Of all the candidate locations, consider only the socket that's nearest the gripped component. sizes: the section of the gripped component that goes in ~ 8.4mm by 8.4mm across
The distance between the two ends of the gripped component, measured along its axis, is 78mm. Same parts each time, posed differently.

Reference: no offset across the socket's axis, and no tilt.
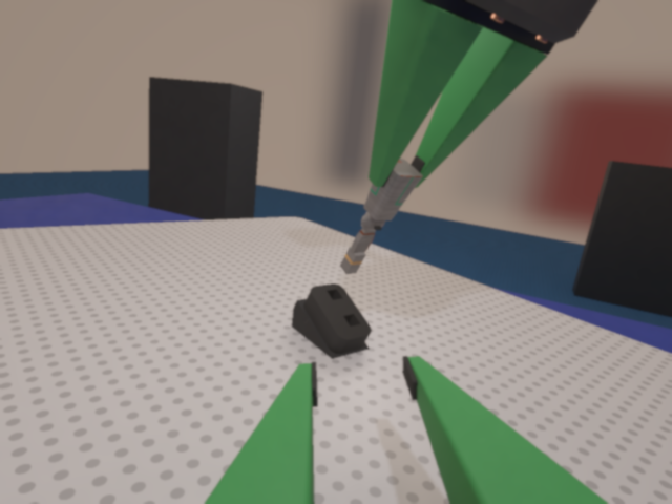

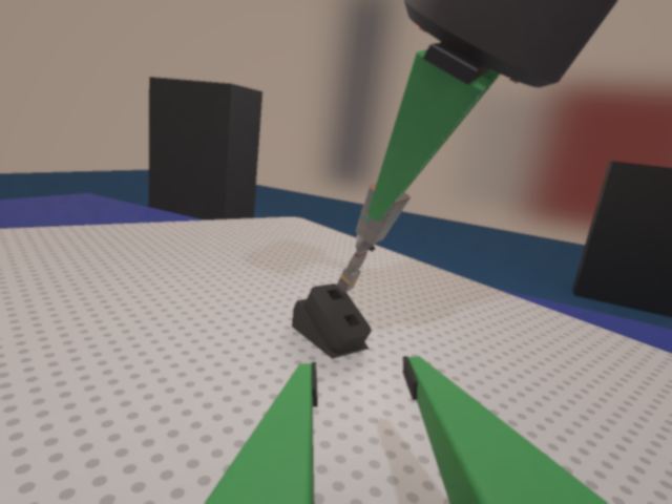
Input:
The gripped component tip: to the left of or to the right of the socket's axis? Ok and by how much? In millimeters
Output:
4 mm right
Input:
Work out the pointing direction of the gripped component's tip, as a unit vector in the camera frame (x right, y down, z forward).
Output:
[-0.32, 0.74, 0.59]
